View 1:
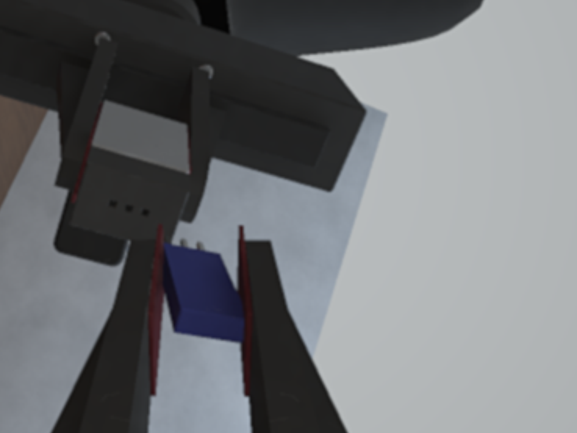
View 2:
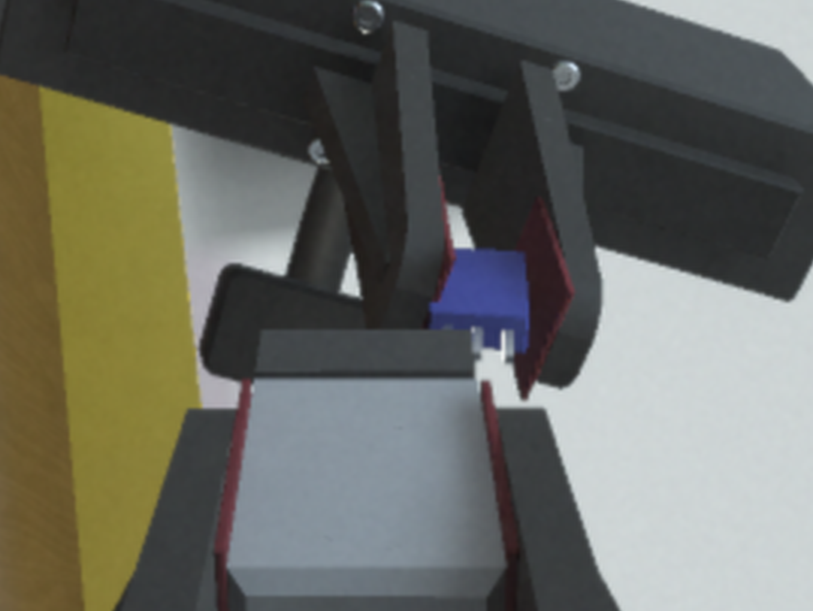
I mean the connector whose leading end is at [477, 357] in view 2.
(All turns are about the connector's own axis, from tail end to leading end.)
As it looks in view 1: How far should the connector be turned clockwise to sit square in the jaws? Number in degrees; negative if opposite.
-15
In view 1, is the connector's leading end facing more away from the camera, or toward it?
away
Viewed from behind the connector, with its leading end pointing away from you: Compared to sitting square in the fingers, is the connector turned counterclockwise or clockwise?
clockwise
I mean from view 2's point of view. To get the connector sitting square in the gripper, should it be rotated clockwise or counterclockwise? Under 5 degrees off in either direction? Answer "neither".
clockwise
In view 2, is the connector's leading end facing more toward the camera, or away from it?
toward
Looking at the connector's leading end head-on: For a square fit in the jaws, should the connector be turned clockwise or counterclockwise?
clockwise
